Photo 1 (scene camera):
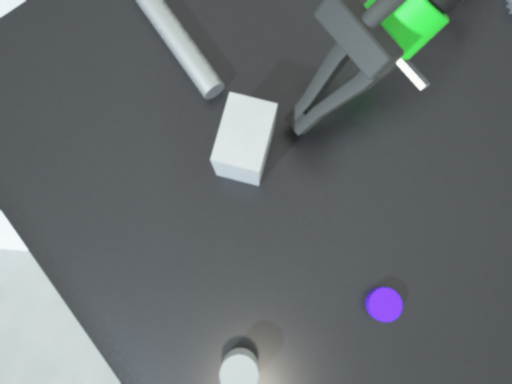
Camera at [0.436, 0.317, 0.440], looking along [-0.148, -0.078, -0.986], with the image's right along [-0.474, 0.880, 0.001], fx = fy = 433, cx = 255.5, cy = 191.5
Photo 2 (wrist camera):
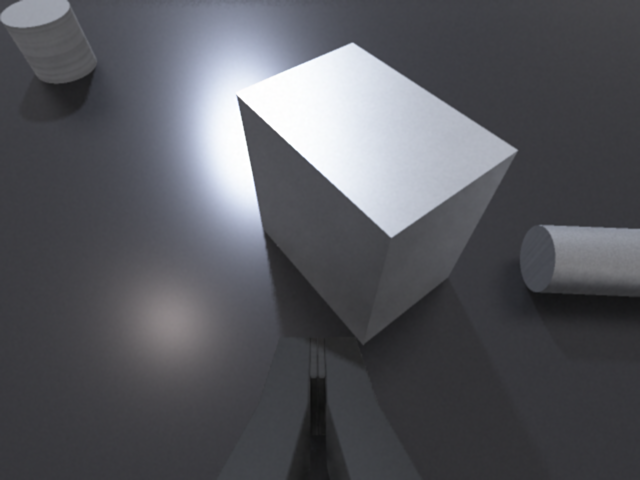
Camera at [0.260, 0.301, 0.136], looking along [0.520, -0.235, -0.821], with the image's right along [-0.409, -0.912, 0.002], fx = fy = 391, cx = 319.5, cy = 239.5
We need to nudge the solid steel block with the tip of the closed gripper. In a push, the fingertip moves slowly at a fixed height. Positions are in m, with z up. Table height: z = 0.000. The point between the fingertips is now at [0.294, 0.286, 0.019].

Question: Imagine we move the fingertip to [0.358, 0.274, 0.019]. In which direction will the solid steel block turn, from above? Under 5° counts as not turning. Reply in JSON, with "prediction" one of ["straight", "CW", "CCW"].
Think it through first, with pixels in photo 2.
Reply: The push goes from [317, 363] to [280, 199].
In photo 2, it goes mostly up.
The center of mass is at [358, 199]. Projected to the push's height, it's at [354, 223].
The push's line passes left of the center of mass.
Pushing up, left of the center of mass, turns it clockwise.
Answer: {"prediction": "CW"}

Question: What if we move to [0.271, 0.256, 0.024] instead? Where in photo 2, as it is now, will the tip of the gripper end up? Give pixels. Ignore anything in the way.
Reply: [448, 386]

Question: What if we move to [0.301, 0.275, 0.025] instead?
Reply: [340, 319]

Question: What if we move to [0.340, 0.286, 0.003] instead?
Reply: [269, 268]

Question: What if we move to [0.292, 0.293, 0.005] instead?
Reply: [299, 391]
